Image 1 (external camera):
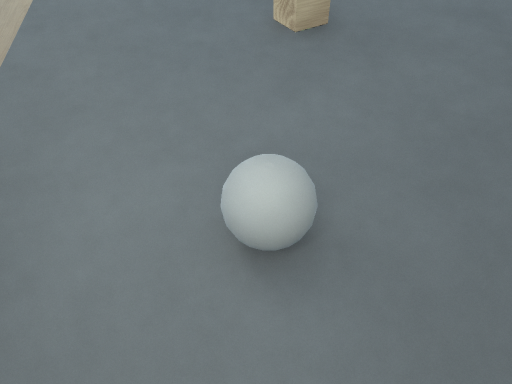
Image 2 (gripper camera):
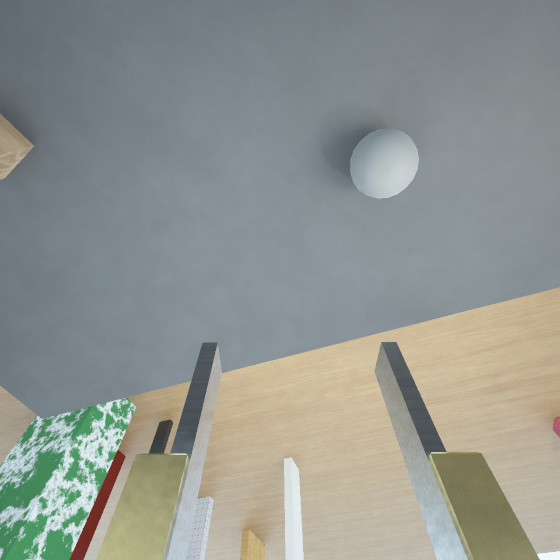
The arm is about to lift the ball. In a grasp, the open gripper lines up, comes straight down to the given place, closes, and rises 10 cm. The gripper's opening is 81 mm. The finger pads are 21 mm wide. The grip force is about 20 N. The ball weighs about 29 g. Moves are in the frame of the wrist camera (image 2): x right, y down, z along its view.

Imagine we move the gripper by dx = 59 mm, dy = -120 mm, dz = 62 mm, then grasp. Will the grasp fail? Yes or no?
No
